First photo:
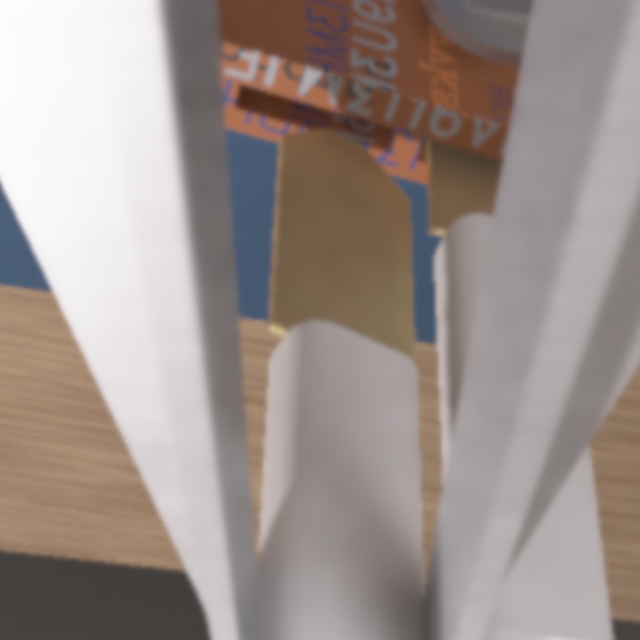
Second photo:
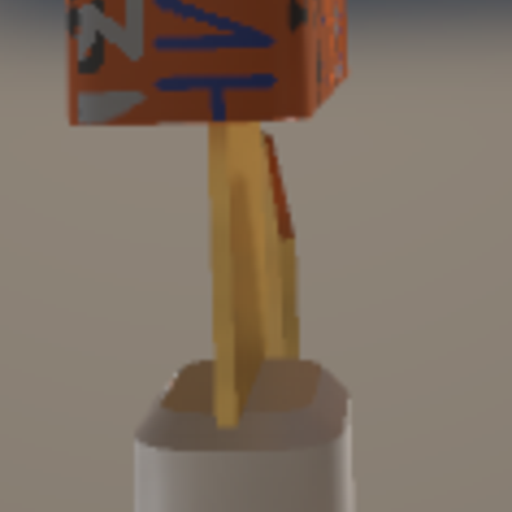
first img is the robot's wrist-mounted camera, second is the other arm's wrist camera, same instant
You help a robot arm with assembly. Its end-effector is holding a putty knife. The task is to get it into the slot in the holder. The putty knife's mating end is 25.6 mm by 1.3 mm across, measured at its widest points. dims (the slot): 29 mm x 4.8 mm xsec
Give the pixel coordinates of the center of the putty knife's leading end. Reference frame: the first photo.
[347, 140]
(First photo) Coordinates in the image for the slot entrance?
[317, 119]
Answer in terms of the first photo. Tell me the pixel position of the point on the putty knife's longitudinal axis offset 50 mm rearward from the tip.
[344, 356]
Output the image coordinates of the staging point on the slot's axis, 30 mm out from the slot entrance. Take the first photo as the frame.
[313, 239]
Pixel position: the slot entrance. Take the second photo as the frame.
[271, 85]
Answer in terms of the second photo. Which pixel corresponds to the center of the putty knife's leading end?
[262, 132]
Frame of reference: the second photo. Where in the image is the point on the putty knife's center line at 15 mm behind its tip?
[267, 300]
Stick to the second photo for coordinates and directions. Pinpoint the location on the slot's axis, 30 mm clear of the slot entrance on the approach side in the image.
[282, 410]
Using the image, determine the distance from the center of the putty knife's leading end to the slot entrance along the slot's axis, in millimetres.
4.1 mm
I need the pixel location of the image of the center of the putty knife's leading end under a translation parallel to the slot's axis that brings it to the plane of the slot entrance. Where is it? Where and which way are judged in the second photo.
[260, 88]
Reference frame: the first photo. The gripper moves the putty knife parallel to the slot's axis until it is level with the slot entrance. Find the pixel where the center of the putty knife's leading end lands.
[347, 124]
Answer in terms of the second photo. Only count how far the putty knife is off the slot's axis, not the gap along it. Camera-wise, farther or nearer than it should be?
Nearer
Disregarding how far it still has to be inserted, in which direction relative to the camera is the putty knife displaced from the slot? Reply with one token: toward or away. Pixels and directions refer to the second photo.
toward
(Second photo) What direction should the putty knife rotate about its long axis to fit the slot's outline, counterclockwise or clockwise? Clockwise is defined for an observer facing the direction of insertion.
Counterclockwise
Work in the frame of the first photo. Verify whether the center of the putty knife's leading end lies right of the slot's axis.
Yes
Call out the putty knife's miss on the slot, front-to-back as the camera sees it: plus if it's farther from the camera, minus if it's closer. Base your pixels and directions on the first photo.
+0.9 mm
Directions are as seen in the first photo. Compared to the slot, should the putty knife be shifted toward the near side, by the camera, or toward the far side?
Toward the near side, 0.9 mm.
